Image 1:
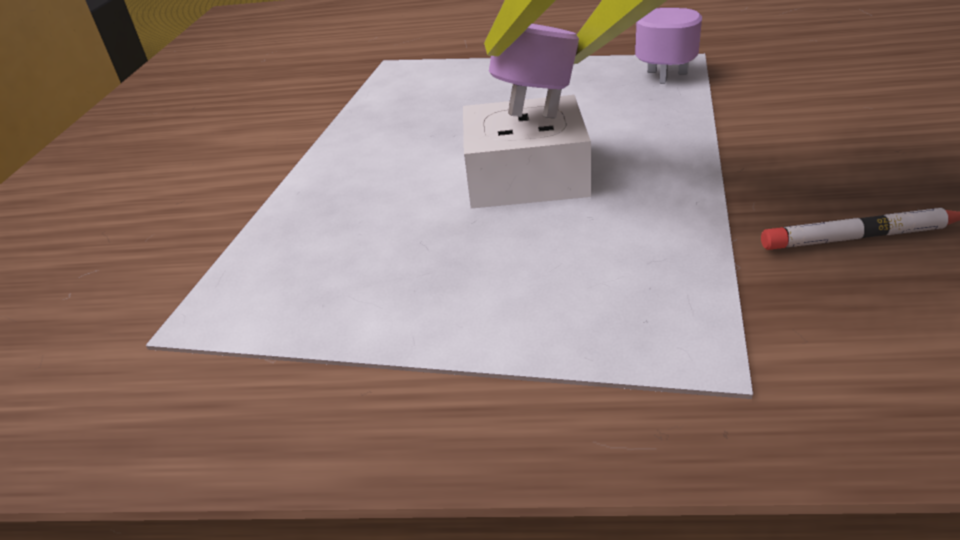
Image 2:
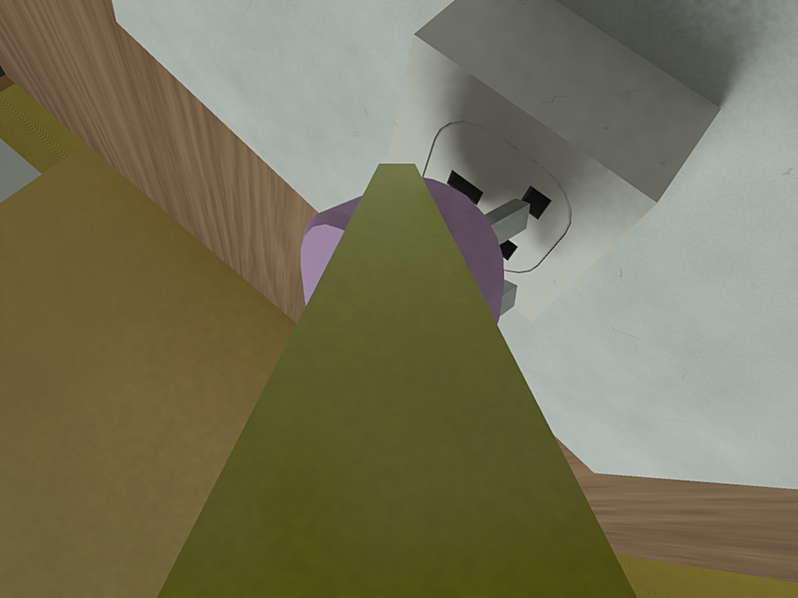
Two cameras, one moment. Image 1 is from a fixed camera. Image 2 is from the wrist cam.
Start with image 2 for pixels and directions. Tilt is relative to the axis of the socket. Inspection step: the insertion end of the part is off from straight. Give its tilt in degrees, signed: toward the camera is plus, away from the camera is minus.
-14°
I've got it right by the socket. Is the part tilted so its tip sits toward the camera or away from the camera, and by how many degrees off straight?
Tip away from the camera, 14°
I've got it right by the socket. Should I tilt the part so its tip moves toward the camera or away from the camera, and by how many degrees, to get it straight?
Tip toward the camera, 14°
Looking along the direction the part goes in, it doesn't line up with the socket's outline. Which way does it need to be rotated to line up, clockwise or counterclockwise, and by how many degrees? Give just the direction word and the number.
clockwise 27
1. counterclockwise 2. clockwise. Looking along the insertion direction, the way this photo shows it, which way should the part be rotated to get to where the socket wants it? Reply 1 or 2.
2
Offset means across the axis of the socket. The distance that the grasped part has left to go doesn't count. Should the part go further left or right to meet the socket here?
left
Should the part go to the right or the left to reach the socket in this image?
The left
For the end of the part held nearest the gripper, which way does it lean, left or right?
left
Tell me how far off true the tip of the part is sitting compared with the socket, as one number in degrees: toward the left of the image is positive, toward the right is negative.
-14°
